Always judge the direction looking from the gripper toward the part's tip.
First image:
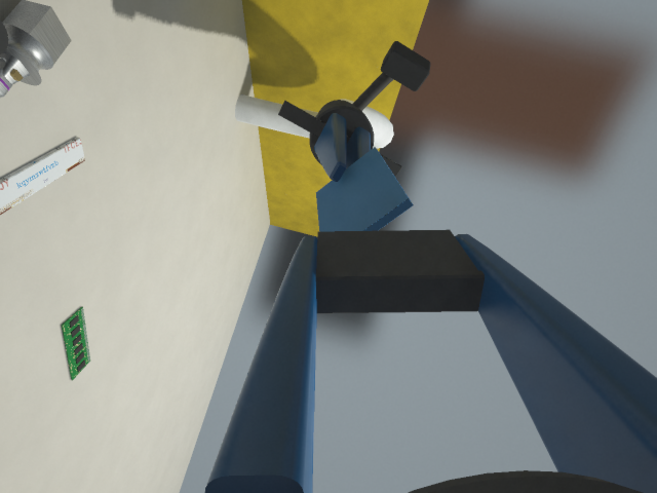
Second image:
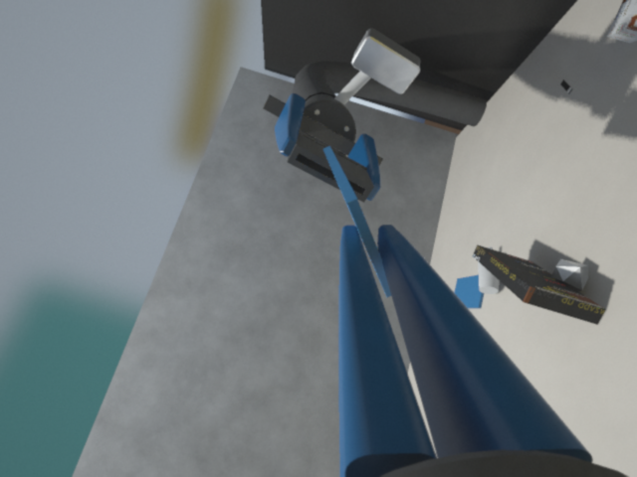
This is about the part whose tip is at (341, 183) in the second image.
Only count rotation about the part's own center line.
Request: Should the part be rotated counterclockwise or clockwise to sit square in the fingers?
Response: clockwise
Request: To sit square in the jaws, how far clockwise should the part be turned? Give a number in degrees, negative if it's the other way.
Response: +23
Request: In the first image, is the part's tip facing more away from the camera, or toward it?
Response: toward
